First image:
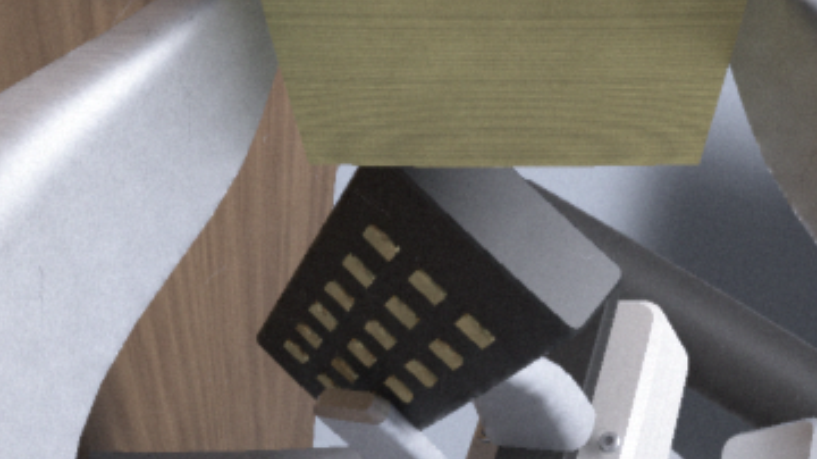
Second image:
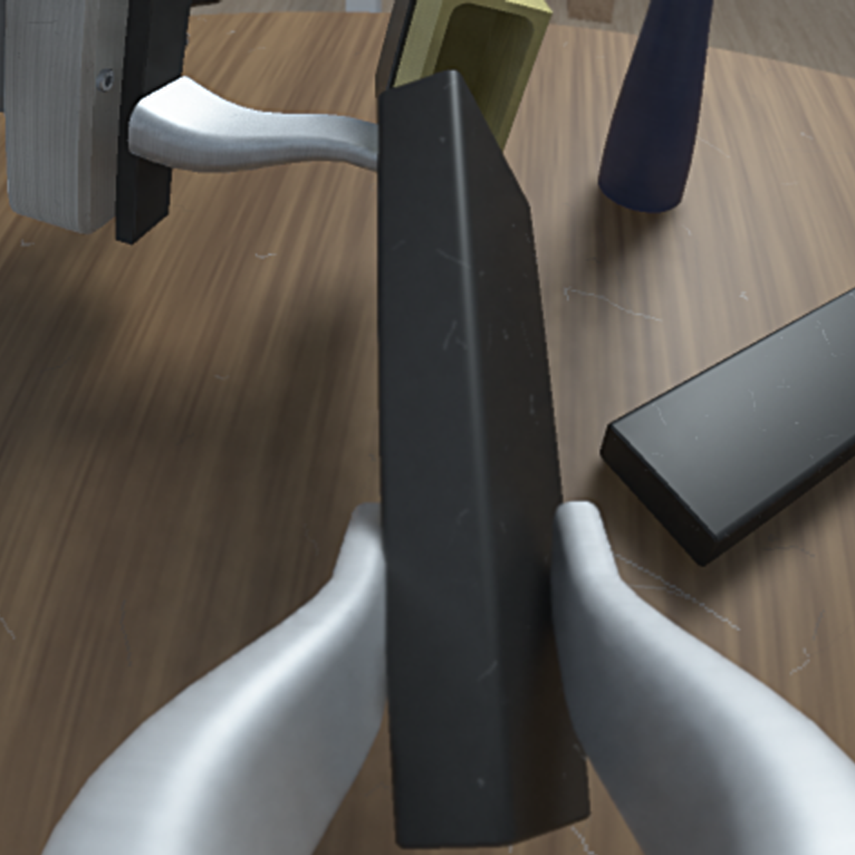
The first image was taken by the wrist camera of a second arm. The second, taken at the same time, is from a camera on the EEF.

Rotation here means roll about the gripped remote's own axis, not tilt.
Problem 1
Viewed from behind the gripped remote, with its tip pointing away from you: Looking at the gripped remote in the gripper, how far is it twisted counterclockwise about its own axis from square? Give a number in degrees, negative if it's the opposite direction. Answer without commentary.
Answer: 20

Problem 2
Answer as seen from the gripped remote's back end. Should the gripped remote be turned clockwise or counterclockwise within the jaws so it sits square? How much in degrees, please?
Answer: 20 deg clockwise

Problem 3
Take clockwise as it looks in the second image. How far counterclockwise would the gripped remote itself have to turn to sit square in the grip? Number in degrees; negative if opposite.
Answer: -20
